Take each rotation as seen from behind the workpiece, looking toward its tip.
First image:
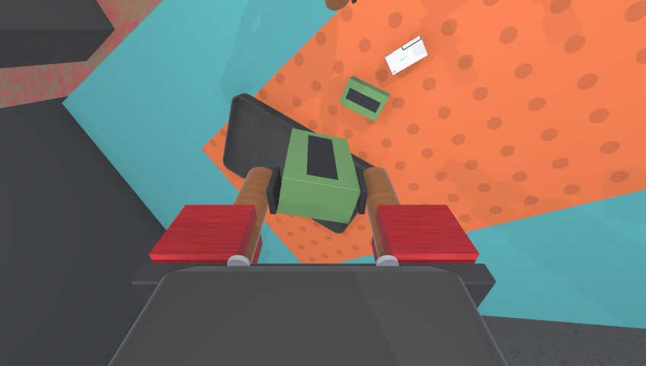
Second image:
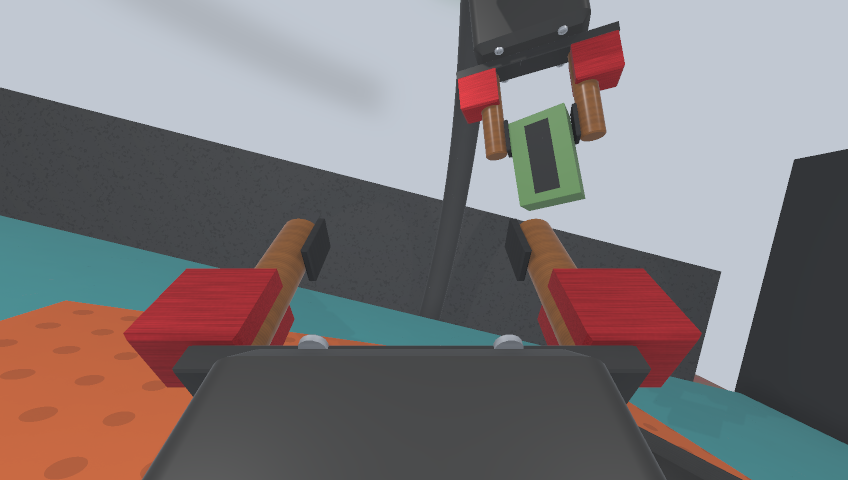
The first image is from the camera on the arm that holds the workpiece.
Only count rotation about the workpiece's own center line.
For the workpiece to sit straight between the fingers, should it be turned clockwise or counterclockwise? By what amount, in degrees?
counterclockwise, 13°
